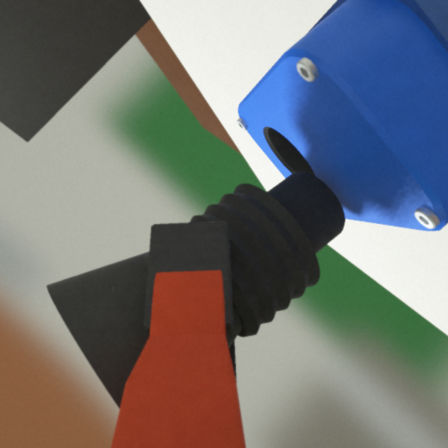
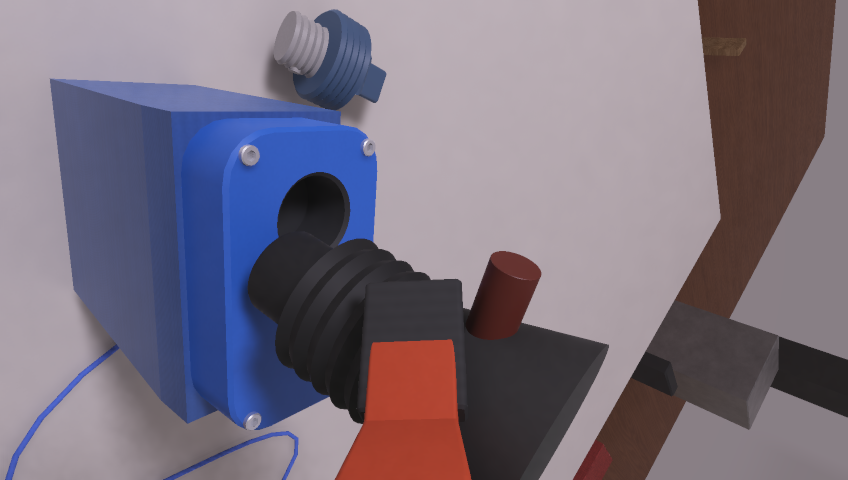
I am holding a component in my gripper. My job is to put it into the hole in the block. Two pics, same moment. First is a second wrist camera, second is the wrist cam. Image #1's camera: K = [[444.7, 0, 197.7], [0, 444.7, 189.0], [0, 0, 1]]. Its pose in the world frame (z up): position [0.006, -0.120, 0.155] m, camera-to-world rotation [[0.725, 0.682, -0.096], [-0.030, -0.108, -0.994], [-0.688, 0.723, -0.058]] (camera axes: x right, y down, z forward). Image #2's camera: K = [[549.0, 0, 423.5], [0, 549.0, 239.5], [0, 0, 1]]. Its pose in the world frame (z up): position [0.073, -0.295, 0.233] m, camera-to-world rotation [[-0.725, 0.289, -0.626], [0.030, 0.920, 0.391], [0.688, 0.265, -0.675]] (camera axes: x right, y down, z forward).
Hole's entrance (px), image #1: (289, 157)
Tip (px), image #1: (316, 202)
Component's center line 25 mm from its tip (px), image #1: (247, 255)
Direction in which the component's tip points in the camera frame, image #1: [0.79, -0.53, 0.31]
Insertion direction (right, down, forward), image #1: [0.76, -0.64, 0.06]
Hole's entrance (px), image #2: (315, 217)
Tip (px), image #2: (282, 269)
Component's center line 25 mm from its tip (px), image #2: (364, 326)
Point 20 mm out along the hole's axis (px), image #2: (373, 237)
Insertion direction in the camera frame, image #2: [-0.76, -0.25, 0.60]
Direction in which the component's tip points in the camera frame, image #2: [-0.79, -0.45, 0.42]
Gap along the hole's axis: 4.6 mm
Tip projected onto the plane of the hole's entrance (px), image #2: (270, 264)
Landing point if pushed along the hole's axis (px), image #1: (329, 191)

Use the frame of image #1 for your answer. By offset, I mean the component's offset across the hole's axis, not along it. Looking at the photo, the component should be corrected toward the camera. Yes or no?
No

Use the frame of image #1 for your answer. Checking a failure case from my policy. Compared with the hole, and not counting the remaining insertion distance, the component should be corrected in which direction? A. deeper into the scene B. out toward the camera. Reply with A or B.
A

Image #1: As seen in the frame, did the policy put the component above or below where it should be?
Below

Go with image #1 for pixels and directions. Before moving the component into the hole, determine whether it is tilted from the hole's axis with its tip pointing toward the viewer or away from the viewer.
Away

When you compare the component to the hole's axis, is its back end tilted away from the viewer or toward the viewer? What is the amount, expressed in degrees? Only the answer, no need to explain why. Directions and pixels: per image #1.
15° toward

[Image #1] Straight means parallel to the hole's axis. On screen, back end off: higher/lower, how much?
Higher, 4°

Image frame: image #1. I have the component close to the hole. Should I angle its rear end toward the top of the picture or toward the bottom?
Bottom

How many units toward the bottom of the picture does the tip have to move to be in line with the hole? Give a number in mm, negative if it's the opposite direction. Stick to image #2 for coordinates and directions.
-14.2
